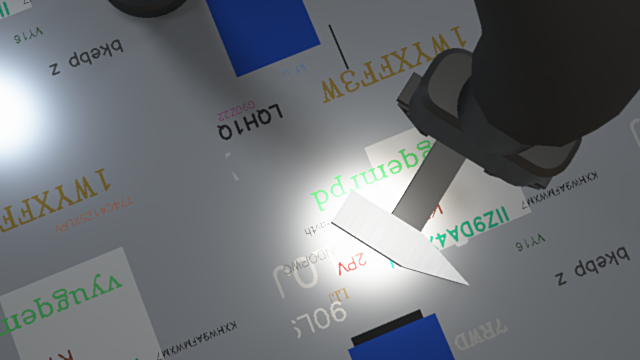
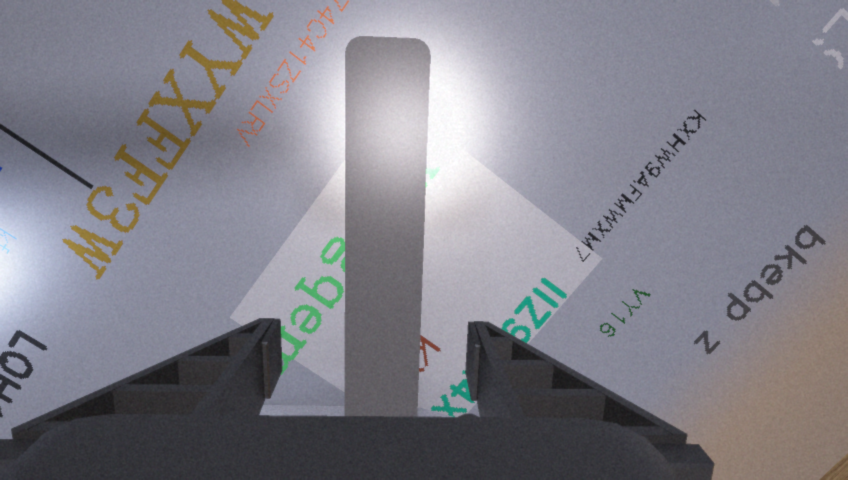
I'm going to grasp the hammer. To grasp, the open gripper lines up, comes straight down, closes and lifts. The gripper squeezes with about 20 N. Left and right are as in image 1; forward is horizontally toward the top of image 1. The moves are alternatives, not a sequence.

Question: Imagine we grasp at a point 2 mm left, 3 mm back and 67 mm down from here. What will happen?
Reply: It swings in the fingers, since they grip too far from its center of mass.

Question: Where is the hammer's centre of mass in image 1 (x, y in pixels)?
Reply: (395, 231)

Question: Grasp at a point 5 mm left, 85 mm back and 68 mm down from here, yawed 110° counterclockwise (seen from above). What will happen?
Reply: It swings in the fingers, since they grip too far from its center of mass.

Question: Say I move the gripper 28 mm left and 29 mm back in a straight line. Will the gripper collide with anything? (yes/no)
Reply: no
